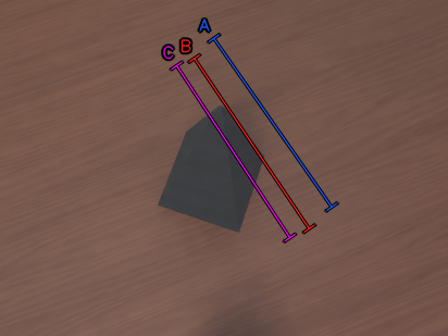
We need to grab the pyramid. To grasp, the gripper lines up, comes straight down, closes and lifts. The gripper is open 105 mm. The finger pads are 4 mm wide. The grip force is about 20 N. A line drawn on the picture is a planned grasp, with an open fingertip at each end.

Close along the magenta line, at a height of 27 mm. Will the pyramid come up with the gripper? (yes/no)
no
